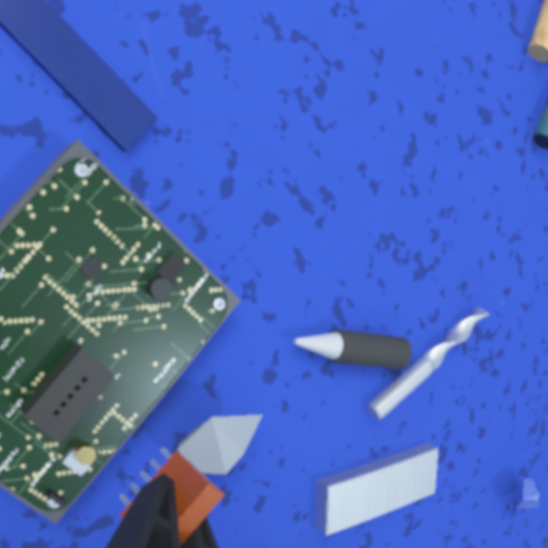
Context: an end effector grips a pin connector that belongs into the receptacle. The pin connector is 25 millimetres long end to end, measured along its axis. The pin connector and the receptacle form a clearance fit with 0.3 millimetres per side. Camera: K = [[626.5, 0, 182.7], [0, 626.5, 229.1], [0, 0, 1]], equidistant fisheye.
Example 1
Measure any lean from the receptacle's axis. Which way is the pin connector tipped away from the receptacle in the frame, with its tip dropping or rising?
rising
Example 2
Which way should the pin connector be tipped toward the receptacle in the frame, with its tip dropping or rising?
dropping
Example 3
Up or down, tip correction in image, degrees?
Down 2°
